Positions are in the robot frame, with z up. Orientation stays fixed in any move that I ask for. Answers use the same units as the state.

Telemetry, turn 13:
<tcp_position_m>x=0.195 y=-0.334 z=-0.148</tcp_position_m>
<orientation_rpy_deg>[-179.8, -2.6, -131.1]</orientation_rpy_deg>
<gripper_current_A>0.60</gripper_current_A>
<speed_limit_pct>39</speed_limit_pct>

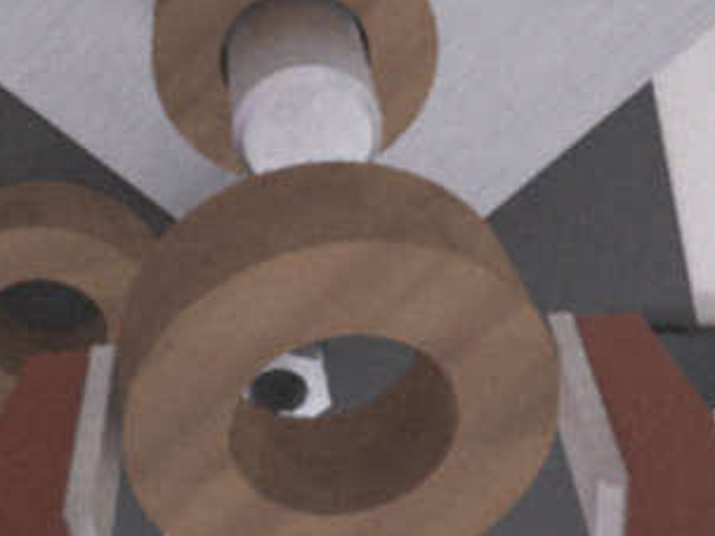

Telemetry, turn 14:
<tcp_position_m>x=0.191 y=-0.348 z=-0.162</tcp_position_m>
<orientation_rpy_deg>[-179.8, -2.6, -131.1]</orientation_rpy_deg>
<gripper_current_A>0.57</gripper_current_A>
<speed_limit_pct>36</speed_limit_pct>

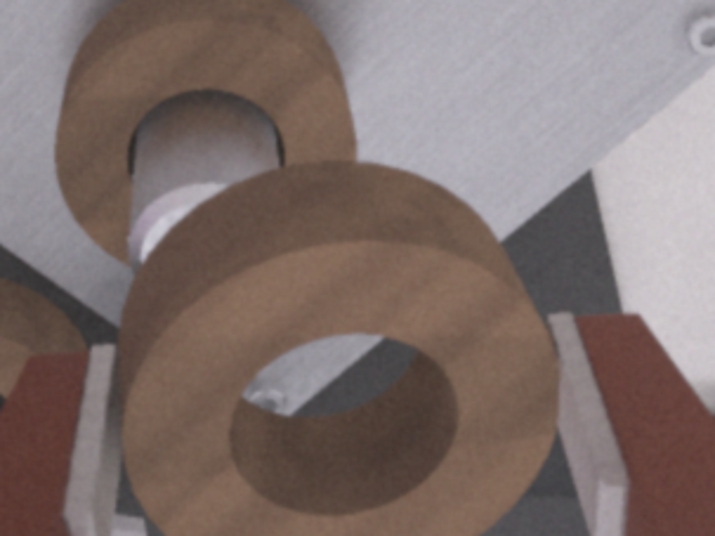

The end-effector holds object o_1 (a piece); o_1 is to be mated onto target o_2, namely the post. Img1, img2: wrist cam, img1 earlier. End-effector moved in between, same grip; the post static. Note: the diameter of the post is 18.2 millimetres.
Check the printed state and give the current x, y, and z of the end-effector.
x=0.191 y=-0.348 z=-0.162
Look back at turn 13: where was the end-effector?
x=0.195 y=-0.334 z=-0.148
